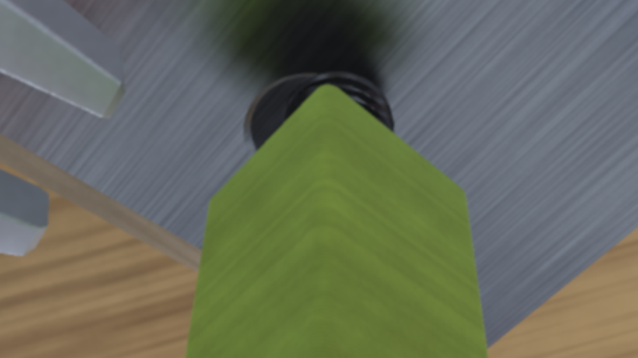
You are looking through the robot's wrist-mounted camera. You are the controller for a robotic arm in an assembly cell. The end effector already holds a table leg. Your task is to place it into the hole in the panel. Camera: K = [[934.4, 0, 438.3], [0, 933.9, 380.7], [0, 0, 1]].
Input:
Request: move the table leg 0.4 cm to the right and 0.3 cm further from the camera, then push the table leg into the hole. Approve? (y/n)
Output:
No. That move goes the wrong way. Tilt the table leg's rear end 5° to the right, pivoting on its leading end. Shift the table leg 0.4 cm to the left and 0.3 cm further from the camera. Then slide it straight in.
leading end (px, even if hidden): (339,118)
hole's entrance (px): (310,134)
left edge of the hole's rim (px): (251,141)
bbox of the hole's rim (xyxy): [250, 80, 368, 183]
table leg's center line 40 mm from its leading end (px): (337,306)
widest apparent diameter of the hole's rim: 118 px
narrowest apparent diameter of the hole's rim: 103 px
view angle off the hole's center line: 31°
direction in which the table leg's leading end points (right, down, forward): [-0.07, -0.73, 0.68]
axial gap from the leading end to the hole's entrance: 0.2 cm
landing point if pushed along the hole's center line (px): (337,111)
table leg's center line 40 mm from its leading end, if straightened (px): (368,300)
